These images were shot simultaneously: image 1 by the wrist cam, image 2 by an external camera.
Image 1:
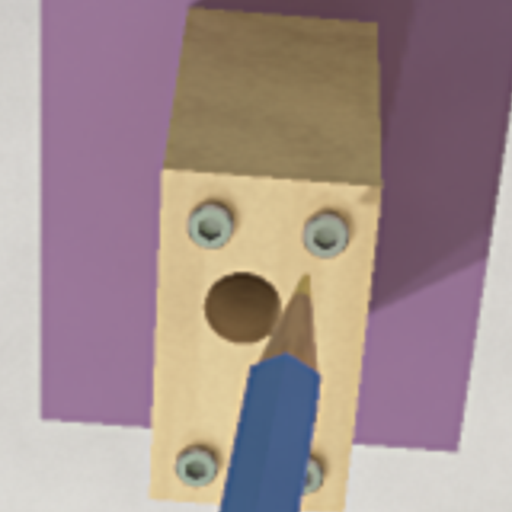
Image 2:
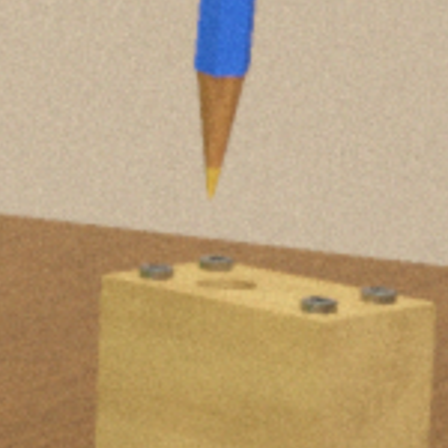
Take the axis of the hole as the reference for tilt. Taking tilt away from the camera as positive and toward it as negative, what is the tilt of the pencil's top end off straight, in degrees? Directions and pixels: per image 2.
-8.9°

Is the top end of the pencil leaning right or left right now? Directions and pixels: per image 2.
Right

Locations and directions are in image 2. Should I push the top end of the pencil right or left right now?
Left

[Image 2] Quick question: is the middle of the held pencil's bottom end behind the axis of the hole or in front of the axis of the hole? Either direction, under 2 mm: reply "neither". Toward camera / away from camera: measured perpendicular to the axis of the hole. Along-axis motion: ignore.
behind

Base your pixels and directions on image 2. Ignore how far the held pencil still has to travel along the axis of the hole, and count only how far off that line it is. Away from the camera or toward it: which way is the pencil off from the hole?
away
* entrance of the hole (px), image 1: (242, 308)
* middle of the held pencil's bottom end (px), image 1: (305, 276)
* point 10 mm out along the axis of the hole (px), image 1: (239, 352)
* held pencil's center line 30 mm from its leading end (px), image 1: (270, 456)
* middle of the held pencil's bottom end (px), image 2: (210, 197)
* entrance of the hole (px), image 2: (227, 284)
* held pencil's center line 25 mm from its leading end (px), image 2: (225, 29)
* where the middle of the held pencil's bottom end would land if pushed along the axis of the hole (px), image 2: (207, 270)
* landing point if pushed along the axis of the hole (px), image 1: (307, 231)

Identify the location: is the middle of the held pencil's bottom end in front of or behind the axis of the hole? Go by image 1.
in front
